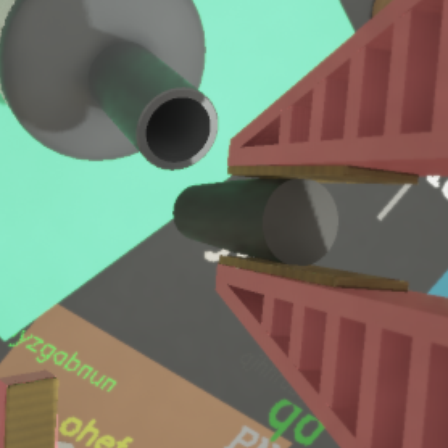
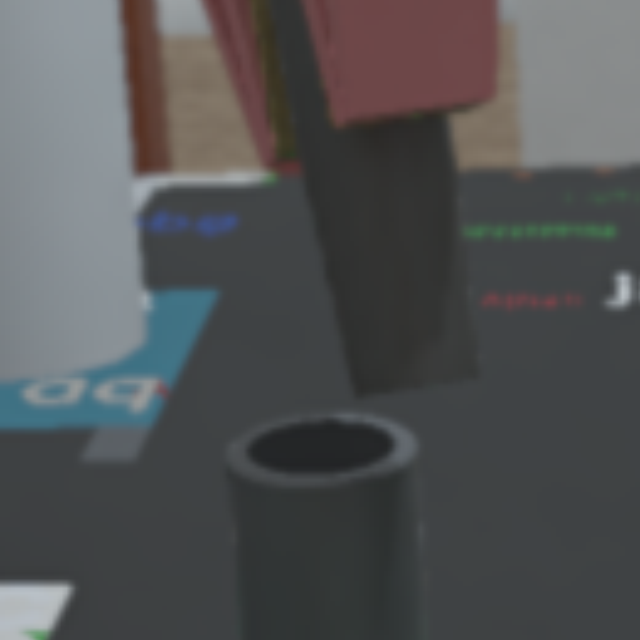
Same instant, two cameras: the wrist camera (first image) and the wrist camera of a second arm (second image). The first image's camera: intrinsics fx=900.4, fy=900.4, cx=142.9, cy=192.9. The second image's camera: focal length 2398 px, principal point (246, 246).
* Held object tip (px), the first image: (198, 212)
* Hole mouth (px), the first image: (178, 130)
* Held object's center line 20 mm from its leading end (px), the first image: (247, 217)
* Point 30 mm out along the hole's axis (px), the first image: (237, 186)
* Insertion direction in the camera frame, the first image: [-0.31, -0.39, 0.87]
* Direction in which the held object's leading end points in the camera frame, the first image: [-0.39, -0.02, 0.92]
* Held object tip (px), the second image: (417, 387)
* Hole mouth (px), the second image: (321, 446)
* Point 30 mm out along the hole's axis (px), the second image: (300, 130)
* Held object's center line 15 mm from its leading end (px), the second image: (387, 216)
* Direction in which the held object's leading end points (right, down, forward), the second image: [0.17, 0.98, -0.08]
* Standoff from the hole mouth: 9.3 mm
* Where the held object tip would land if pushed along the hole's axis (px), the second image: (422, 488)
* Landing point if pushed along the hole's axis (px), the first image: (181, 194)
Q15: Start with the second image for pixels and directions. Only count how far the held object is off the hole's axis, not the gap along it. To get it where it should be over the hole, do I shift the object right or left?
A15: left
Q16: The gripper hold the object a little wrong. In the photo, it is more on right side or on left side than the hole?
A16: Right side
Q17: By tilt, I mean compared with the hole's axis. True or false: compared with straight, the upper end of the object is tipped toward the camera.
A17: False
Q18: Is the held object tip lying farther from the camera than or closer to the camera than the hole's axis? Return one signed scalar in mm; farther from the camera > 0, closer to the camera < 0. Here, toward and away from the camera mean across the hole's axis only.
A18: -11.1
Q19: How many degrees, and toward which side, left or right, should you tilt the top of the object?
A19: 6 degrees, right
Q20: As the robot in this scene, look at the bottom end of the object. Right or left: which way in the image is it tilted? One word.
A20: right
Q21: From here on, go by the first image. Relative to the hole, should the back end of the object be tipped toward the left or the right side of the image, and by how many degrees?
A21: Toward the left side, 6 degrees
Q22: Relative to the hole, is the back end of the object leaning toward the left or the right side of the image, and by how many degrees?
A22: Toward the right side, 6 degrees
